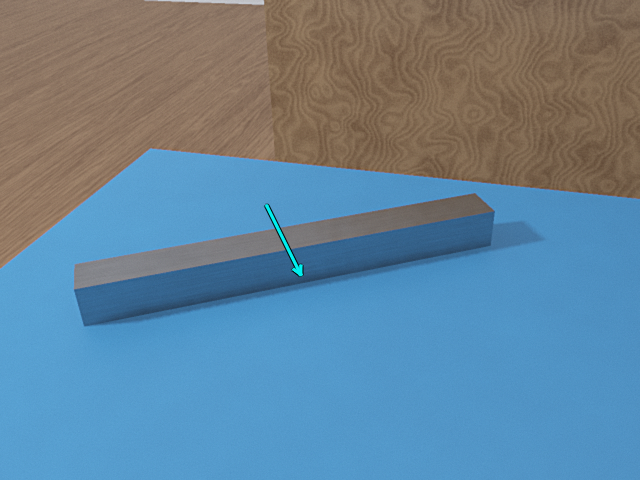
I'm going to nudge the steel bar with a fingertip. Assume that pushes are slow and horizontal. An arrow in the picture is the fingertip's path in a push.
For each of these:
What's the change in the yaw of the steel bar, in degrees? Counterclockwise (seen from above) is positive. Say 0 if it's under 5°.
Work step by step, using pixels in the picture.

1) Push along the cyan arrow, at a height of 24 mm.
Center of mass: [295, 254]
Path: [266, 205] to [300, 274]
Looking along the push, its line passes 6 mm right of the center of mass.
Pushing on the right turns it counterclockwise.
Answer: 23
